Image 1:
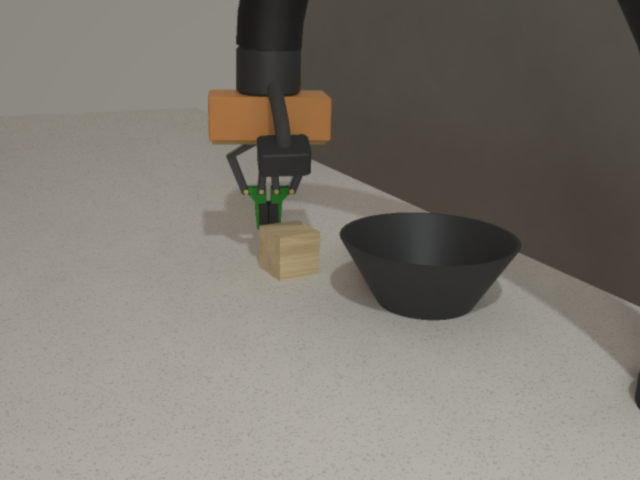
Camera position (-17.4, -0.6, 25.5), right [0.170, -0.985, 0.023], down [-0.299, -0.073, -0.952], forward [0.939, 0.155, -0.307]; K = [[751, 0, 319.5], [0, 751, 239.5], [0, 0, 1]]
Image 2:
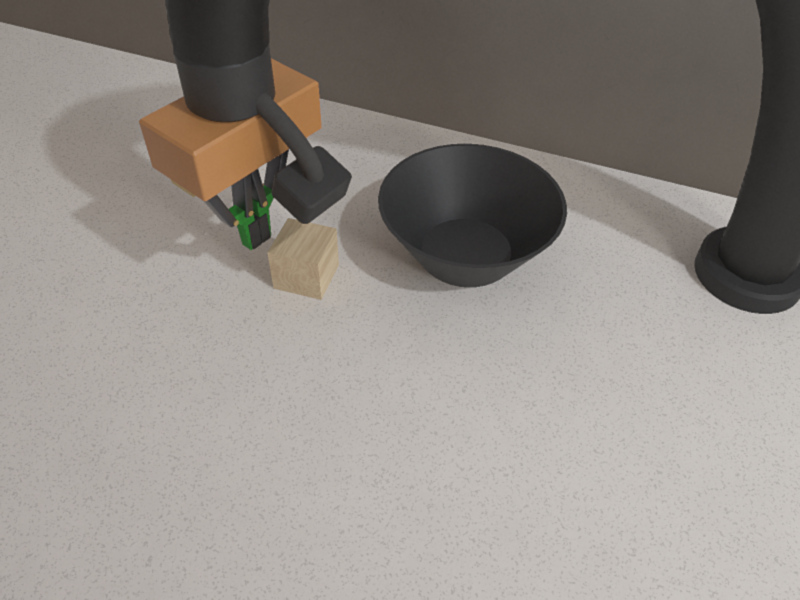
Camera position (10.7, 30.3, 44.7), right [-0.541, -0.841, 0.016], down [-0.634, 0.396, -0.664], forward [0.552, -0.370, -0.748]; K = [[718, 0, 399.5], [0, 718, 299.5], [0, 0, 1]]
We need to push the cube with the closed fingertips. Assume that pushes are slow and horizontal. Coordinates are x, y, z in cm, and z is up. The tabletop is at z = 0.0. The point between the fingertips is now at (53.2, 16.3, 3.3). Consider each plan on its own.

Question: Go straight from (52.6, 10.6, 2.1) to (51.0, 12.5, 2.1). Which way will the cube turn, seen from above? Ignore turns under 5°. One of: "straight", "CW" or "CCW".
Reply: straight

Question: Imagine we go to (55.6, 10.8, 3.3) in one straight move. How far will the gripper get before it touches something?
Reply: All the way
